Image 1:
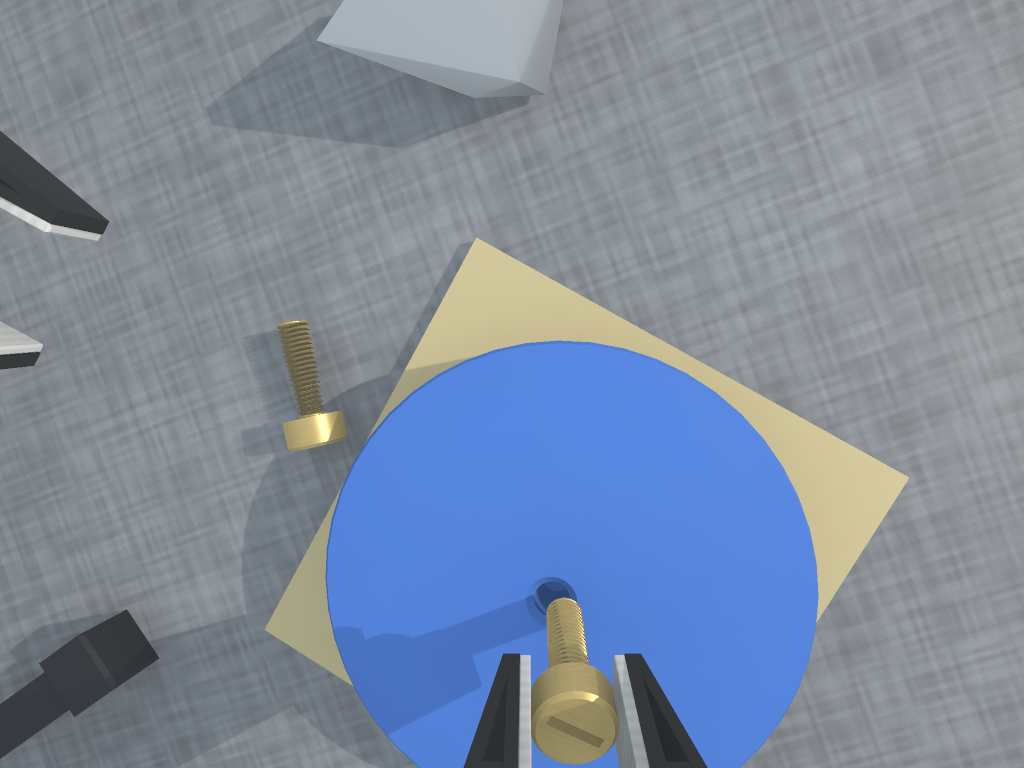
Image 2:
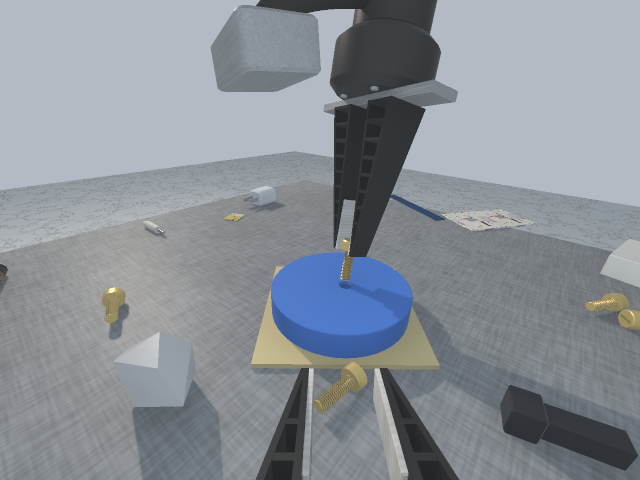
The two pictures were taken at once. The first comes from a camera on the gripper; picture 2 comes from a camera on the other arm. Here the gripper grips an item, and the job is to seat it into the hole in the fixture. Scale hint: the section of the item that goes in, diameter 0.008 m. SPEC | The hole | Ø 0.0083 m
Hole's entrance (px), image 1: (551, 602)
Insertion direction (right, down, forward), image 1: [0.12, -0.04, 0.99]
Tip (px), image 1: (563, 612)
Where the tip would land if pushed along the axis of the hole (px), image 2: (344, 282)
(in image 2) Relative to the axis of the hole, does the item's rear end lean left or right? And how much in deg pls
Right, 6 degrees
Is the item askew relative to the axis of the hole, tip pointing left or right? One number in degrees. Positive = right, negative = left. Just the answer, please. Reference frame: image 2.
-6
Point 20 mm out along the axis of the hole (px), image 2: (347, 263)
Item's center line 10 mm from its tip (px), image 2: (347, 267)
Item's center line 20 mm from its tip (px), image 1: (570, 677)
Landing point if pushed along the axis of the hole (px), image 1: (564, 606)
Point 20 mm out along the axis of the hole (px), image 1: (543, 642)
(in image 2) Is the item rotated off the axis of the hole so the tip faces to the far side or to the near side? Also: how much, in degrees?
Near side, 13 degrees
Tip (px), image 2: (344, 279)
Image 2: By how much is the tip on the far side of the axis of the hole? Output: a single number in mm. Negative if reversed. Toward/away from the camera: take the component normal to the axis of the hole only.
2.9
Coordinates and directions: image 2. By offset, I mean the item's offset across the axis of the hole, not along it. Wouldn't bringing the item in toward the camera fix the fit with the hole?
Yes
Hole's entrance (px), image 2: (345, 284)
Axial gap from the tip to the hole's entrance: 3.2 mm
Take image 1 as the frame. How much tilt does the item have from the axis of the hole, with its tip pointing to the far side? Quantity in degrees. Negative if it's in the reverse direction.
-11
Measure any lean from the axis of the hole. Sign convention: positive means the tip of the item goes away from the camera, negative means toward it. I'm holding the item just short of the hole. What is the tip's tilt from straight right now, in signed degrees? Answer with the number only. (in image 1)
-11
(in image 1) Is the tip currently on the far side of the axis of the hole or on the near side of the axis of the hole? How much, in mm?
Far side, 0.3 mm
